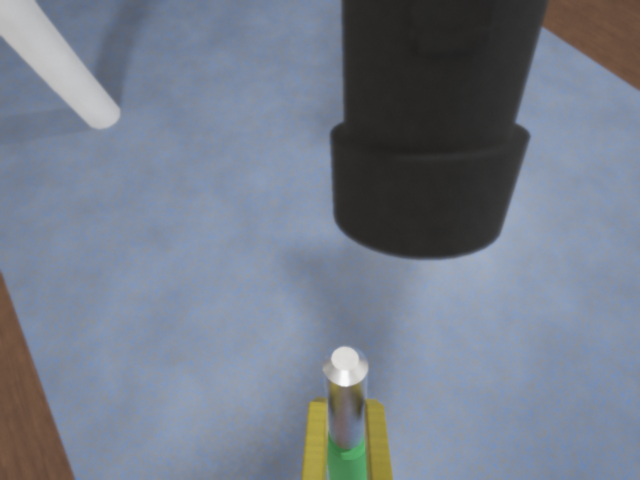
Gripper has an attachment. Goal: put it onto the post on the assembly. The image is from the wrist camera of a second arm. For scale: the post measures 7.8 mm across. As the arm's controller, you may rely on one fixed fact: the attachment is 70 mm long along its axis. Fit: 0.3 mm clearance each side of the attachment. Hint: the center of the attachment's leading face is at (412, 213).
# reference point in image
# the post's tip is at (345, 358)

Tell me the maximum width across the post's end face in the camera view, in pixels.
27 px
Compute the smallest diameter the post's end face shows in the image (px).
24 px
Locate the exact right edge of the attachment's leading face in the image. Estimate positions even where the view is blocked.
(497, 215)
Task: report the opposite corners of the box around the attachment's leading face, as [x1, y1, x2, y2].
[333, 181, 501, 262]
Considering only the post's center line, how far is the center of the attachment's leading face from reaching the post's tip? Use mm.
27.8 mm
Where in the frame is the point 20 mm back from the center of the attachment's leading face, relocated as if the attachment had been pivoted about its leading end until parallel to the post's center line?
(436, 5)
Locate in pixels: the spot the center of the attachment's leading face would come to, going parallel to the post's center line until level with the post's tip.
(395, 358)
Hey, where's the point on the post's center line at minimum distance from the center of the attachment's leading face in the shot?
(341, 215)
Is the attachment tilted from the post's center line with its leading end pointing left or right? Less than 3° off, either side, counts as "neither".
neither
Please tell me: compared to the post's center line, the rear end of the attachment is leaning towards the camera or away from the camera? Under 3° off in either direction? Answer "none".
none
